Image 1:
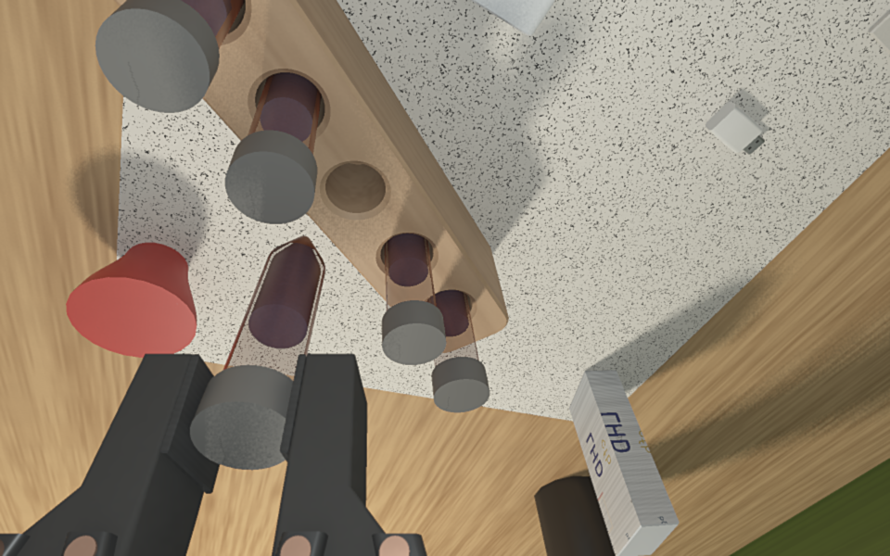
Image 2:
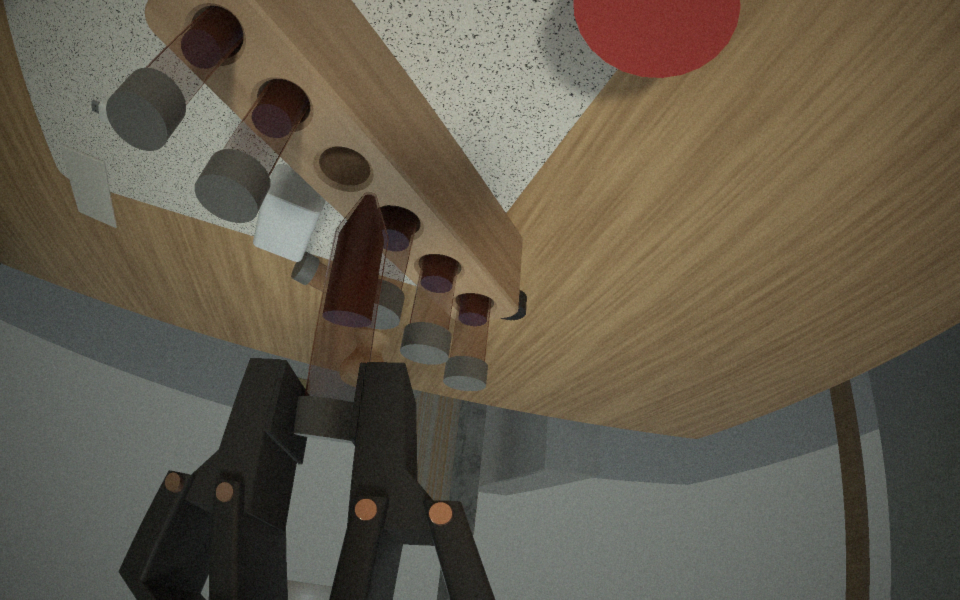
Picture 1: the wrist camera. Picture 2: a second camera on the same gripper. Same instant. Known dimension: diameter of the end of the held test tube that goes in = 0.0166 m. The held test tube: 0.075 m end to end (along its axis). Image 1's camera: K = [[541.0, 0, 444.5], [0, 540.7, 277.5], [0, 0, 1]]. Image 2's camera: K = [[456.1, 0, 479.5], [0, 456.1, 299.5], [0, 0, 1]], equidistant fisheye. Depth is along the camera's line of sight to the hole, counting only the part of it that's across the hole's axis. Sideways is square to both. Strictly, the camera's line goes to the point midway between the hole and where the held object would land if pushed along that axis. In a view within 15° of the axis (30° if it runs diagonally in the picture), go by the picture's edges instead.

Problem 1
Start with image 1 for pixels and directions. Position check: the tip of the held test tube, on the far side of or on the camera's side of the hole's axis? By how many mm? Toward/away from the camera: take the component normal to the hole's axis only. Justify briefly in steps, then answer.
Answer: Image 1: tip at (304, 241), hole at (355, 191)
Image 2: tip at (370, 195), hole at (343, 170)
Let g be the gap along the axis, d the offset away from image 1's camera, and s the offset to the right in image 1
s ≈ -14.5 mm
In image 1 it looks 16.0 mm out along the axis: 0.56 g + 0.83 d + 0.06 s = 16.0
In image 2 it looks 4.3 mm out along the axis: 0.74 g - 0.64 d + 0.2 s = 4.3
Solving: g = 17.2 mm, d = 8.7 mm
So: 8.7 mm to the far side
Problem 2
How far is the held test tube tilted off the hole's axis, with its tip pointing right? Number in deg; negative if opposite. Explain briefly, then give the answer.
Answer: Tip at (304, 241)
50 mm back along its center line: (271, 350)
If it were straight, that would be at (286, 371)
The difference has a component of 15.8 px left
At about 4.4 px/mm, that's 15.8 / 4.4 = 3.6 mm
Its back end leans asin(3.6 / 50) = 4° that way, so its tip points right
So: 4
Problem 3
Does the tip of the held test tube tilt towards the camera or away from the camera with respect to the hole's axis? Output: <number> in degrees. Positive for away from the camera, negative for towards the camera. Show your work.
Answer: If it were straight, the held test tube would be seen about 39° from end-on
It's seen about 32° from end-on
Its back end leans 39 - 32 = 7° towards the camera, so its tip points away from the camera
So: 7
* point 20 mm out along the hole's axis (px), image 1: (354, 229)
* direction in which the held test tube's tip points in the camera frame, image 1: [-0.06, -0.56, 0.83]
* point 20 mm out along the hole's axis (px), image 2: (326, 211)
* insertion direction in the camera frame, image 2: [0.10, -0.86, 0.50]
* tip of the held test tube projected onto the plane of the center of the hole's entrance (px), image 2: (383, 159)
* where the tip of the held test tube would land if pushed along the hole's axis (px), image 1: (308, 208)
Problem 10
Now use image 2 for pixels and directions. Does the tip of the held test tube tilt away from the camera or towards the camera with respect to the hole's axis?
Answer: towards
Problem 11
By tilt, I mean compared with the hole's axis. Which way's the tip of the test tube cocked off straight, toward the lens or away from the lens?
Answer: Toward
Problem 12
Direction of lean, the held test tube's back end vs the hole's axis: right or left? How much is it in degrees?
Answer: 6° right
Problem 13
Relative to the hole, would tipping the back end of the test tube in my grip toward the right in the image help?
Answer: No
